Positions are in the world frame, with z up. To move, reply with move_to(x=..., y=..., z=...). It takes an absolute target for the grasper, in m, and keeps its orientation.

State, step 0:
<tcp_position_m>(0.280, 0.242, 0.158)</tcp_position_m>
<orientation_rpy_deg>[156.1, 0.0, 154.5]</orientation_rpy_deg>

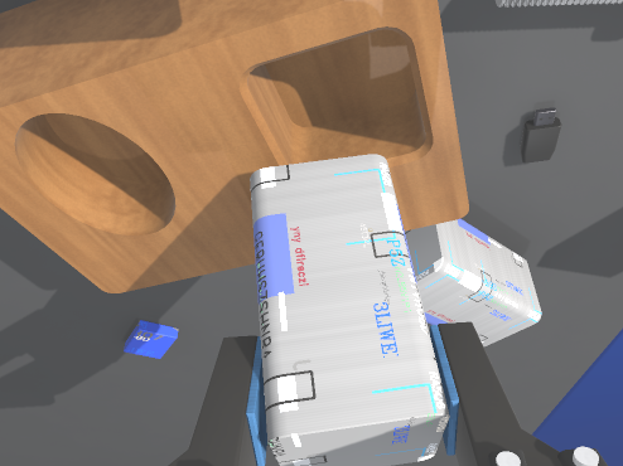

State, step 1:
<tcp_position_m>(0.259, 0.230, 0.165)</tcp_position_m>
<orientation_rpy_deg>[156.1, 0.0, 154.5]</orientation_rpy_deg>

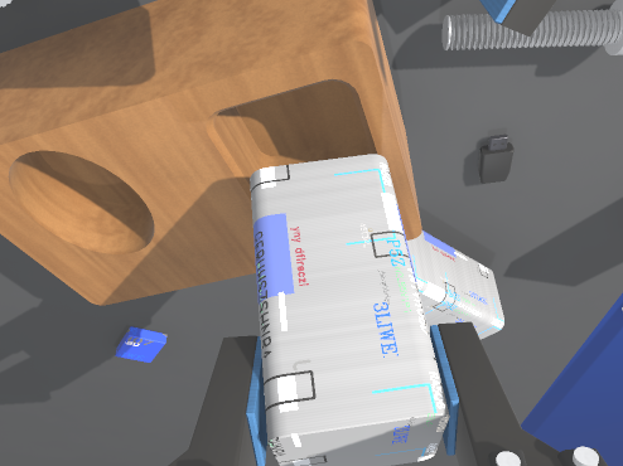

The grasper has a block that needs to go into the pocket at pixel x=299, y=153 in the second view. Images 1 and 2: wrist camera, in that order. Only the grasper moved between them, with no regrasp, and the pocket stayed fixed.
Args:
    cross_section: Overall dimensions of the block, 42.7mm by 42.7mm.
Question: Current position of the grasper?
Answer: (0.259, 0.230, 0.165)

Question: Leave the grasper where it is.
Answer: move_to(x=0.259, y=0.230, z=0.165)

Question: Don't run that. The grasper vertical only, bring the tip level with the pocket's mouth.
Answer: move_to(x=0.259, y=0.230, z=0.154)
